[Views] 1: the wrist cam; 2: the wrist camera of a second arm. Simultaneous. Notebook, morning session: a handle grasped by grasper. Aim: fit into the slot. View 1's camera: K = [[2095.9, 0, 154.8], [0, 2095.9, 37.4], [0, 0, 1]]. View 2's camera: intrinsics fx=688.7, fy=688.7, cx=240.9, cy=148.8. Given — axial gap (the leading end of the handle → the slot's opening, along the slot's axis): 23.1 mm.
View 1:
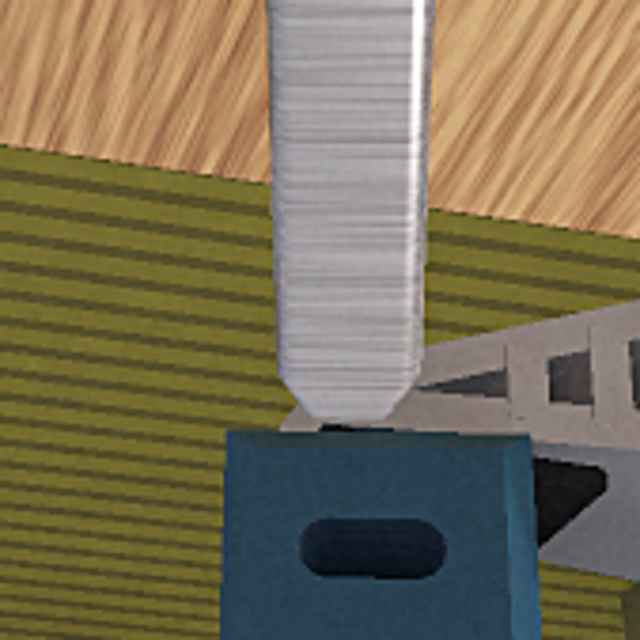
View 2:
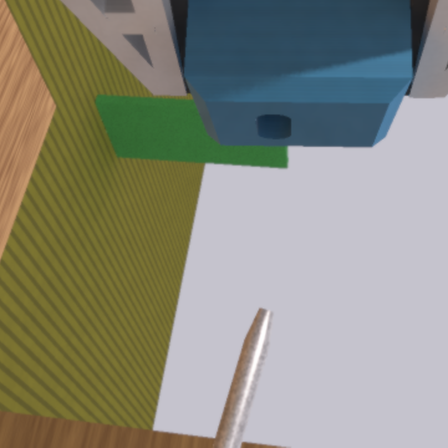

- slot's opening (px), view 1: [372, 548]
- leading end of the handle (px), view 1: [347, 409]
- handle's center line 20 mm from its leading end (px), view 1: [349, 183]
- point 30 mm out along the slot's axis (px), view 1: [371, 367]
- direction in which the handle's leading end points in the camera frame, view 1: [0.06, 0.76, 0.65]
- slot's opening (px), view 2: [273, 127]
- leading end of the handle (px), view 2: [266, 310]
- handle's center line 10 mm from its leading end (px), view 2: [242, 393]
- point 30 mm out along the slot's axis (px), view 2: [267, 369]
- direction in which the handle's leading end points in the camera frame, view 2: [0.30, -0.92, 0.25]
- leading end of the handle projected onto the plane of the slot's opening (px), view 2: [271, 130]
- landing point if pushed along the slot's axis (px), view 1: [351, 543]
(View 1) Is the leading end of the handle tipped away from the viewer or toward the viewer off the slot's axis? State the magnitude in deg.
15° toward
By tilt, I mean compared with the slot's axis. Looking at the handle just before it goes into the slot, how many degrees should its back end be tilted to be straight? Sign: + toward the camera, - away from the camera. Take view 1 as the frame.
+15°
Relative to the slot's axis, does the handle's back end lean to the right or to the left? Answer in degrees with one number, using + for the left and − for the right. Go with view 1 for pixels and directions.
-1
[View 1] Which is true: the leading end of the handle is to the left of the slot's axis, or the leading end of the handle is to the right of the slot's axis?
left
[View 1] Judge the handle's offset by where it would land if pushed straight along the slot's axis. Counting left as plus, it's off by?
1.5 mm
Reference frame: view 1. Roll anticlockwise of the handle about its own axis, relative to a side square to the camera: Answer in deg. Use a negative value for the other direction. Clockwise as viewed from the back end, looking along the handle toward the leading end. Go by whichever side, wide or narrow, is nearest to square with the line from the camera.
0
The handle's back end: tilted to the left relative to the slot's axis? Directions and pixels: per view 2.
yes
